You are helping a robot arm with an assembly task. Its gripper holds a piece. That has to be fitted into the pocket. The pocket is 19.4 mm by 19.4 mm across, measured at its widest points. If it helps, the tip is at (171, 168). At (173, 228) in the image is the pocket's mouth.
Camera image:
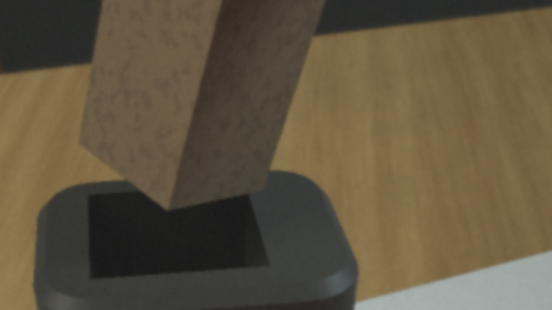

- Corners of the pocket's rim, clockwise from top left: (87, 194), (245, 183), (270, 266), (89, 279)
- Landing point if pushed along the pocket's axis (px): (173, 206)

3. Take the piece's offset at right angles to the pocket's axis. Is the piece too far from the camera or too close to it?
Too far from the camera, by 5.2 mm.

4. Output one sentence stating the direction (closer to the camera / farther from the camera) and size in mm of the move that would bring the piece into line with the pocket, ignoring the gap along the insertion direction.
Move it 5.2 mm closer to the camera.
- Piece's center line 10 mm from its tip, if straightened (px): (167, 80)
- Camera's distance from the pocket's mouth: 10.7 cm
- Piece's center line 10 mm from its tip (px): (193, 82)

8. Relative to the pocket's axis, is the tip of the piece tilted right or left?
Left

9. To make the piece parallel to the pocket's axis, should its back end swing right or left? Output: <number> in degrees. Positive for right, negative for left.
-16
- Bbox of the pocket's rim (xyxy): [87, 183, 270, 279]
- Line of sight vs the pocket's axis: 61°
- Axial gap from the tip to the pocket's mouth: 4.8 mm
